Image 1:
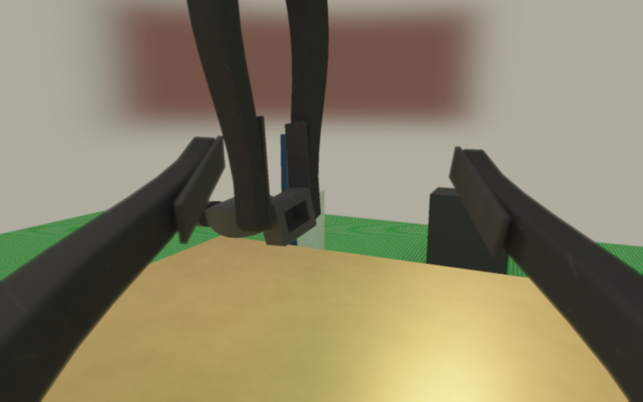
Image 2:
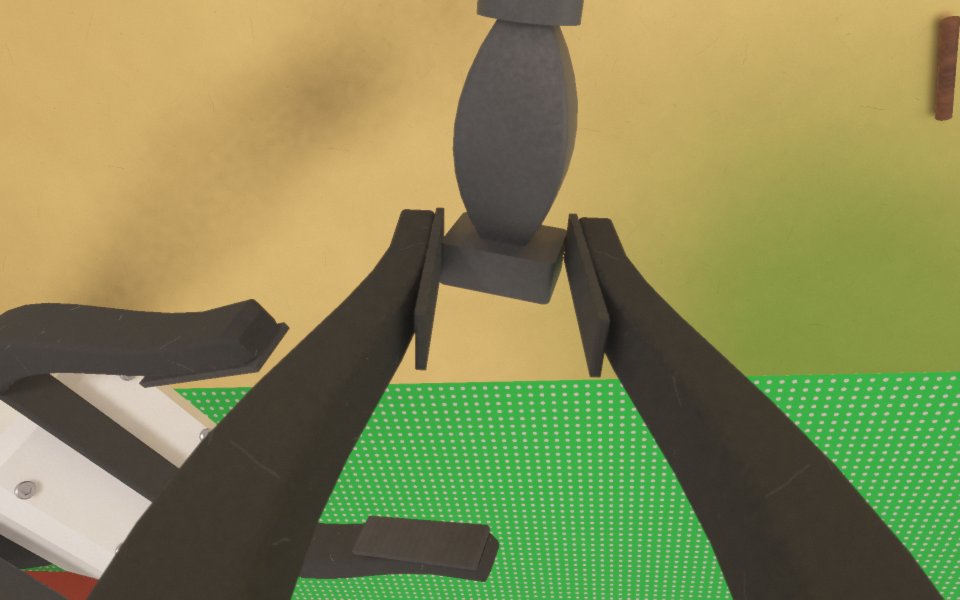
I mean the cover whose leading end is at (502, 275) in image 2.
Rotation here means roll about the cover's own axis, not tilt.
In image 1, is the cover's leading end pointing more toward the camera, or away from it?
toward
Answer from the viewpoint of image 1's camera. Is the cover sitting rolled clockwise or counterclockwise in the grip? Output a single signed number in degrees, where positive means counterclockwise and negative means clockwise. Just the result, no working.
14.5
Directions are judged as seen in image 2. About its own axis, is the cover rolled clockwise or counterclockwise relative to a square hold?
clockwise
